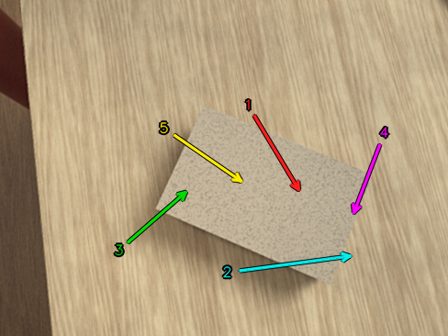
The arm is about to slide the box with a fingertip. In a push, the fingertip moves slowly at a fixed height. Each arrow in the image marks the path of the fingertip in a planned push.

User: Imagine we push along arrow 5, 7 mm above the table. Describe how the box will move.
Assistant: It slides along with almost no turn.
